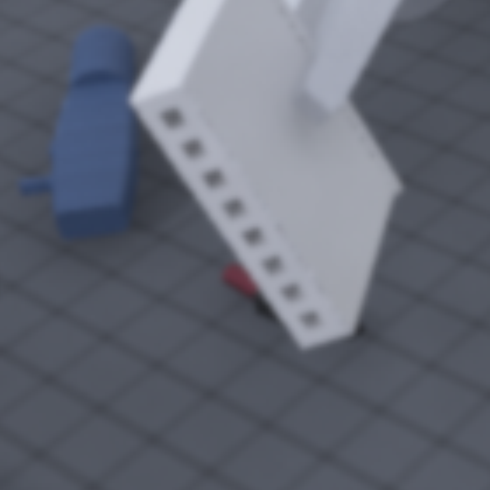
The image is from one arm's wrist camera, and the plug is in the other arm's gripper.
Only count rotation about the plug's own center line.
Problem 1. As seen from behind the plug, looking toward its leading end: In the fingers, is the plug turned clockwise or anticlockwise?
anticlockwise
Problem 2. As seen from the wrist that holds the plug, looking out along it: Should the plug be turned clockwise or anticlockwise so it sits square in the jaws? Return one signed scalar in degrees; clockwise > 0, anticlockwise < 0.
19
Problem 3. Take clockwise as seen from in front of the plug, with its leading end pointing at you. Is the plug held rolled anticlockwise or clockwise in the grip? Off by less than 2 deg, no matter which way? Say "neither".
clockwise
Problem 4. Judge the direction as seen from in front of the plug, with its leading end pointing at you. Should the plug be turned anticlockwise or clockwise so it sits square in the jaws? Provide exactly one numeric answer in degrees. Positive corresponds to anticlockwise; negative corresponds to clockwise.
19
